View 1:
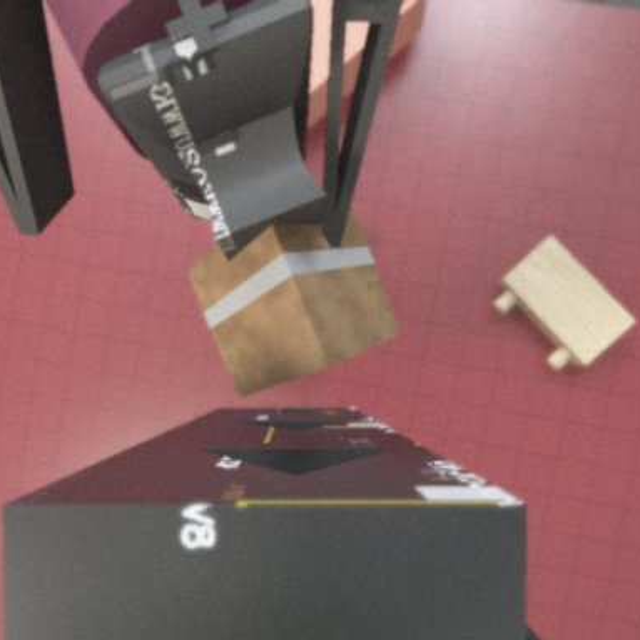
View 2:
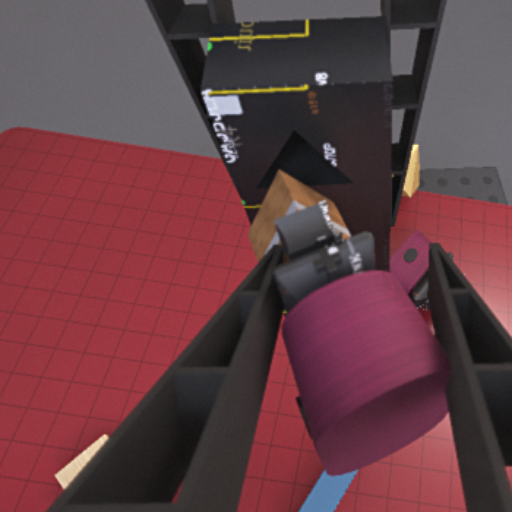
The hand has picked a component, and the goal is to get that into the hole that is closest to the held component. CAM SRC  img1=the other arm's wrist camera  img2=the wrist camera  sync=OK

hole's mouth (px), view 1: [295, 456]
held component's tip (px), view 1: [322, 366]

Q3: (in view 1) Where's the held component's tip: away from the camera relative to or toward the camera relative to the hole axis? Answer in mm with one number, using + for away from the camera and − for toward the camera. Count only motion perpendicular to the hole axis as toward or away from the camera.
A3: -2.2

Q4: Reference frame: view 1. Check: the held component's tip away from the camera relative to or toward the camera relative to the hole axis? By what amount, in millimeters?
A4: 2.2 mm toward
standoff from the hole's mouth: 13.2 mm
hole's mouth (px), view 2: [301, 168]

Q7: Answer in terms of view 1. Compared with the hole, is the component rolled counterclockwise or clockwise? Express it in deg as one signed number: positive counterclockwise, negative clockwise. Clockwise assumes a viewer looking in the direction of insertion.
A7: -0.1

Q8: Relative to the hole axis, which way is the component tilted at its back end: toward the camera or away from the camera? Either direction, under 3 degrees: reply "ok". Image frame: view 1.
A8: ok

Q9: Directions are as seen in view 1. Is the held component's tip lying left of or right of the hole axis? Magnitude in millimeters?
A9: 3.9 mm right

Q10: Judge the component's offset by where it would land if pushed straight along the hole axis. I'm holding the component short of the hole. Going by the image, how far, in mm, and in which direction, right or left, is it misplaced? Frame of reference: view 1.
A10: 3.9 mm, right
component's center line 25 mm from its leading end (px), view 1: [257, 202]
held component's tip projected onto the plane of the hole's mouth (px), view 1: [322, 458]
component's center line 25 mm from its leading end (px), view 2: [318, 271]
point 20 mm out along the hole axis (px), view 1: [295, 320]
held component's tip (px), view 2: [286, 201]
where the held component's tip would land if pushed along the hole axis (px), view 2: [288, 164]
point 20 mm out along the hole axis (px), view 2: [300, 224]

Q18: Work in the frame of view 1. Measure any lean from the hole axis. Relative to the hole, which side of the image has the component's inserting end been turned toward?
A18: Right

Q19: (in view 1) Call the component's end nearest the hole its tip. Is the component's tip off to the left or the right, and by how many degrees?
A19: The right, 21.7°
